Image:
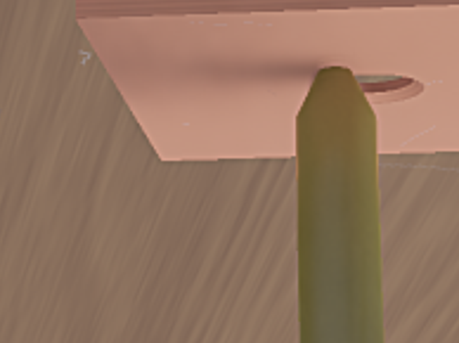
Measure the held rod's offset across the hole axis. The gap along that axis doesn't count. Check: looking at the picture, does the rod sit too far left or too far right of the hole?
Too far left
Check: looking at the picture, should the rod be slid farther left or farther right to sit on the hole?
Farther right
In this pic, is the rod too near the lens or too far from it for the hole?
Too near
